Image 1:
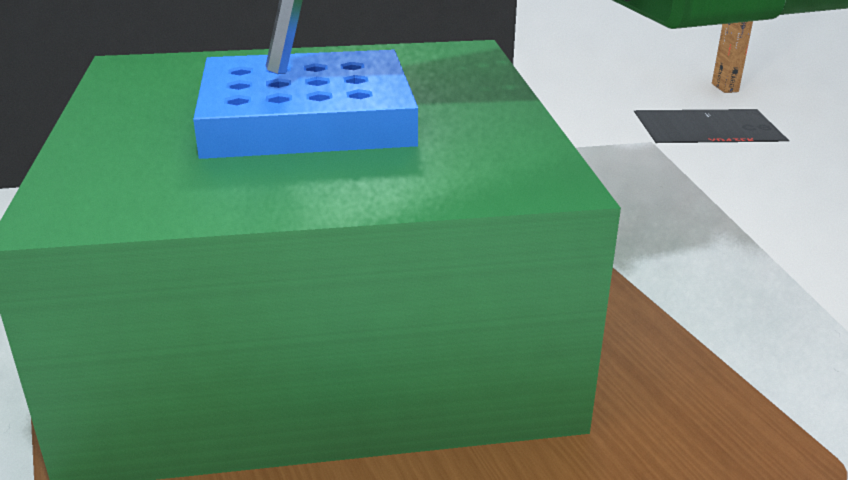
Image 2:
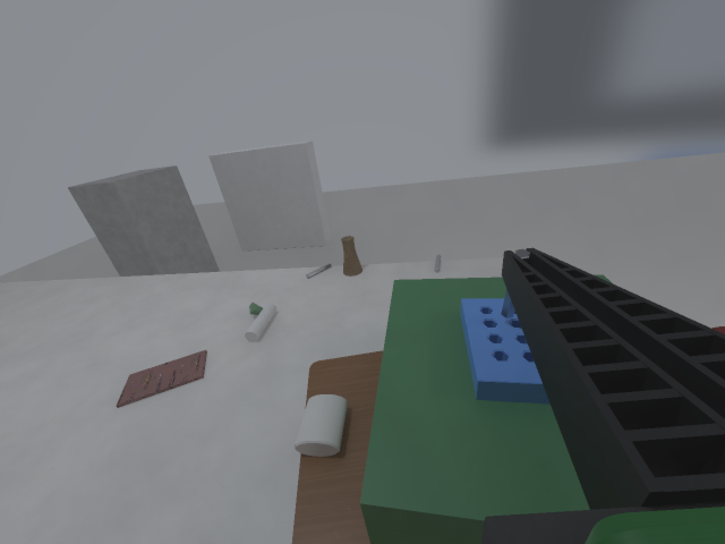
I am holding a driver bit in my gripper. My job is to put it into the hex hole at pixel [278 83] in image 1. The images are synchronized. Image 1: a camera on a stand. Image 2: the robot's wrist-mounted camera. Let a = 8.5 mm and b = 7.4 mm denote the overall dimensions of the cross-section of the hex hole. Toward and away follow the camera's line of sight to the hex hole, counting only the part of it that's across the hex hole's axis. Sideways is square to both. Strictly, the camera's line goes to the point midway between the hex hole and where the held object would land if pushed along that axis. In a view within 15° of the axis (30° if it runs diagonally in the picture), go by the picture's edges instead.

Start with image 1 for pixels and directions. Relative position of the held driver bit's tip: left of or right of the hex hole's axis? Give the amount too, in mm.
0.7 mm left
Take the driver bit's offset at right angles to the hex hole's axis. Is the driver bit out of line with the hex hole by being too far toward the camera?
Yes
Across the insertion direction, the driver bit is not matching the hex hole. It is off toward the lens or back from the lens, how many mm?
Toward the lens, 6.2 mm.
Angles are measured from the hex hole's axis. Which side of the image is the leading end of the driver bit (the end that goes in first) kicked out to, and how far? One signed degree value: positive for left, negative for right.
16°
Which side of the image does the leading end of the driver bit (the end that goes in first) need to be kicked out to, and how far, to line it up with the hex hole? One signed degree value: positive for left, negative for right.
-16°
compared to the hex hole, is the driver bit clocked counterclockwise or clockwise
counterclockwise
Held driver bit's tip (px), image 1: [275, 70]
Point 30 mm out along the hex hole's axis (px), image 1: [271, 1]
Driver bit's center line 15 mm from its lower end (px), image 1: [284, 30]
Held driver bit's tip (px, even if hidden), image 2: [507, 313]
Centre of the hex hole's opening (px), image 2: [517, 323]
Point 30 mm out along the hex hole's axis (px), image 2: [523, 282]
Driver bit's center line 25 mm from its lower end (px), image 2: [513, 287]
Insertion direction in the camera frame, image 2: [0.13, 0.87, 0.47]
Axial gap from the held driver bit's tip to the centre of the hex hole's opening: 6.9 mm
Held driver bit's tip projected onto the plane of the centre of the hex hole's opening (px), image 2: [506, 322]
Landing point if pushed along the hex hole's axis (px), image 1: [277, 88]
